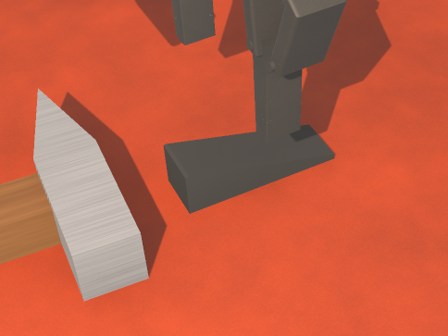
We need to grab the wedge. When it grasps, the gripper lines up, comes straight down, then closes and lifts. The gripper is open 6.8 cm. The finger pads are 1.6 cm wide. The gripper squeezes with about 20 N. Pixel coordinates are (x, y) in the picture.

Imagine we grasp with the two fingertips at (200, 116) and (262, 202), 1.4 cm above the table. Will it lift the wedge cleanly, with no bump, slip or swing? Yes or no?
Yes
